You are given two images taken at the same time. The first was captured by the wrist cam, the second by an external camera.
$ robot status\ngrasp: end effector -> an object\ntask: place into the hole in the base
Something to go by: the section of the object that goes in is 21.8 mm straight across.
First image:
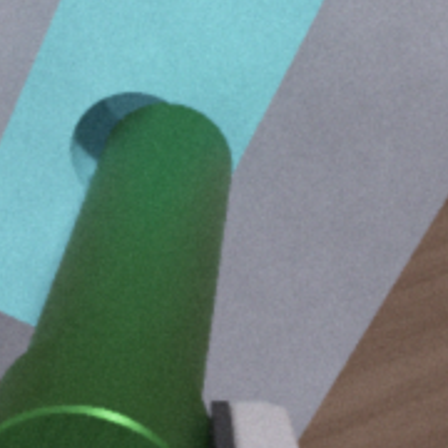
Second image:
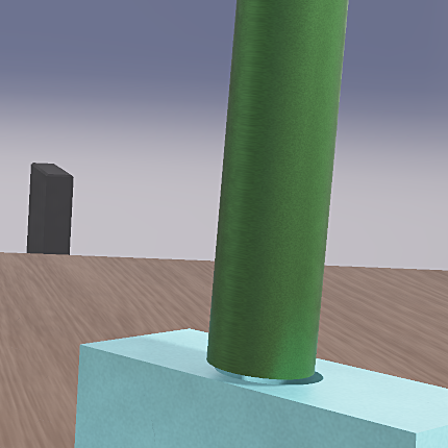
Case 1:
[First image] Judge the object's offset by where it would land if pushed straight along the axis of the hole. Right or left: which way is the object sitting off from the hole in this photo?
right
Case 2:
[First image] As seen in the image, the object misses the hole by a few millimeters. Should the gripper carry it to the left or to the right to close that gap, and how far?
To the left, 5.6 mm
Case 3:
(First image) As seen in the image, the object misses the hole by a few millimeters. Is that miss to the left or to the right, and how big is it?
To the right, 5.6 mm
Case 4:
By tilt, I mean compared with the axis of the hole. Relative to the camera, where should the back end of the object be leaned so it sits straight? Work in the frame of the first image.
Away from the camera
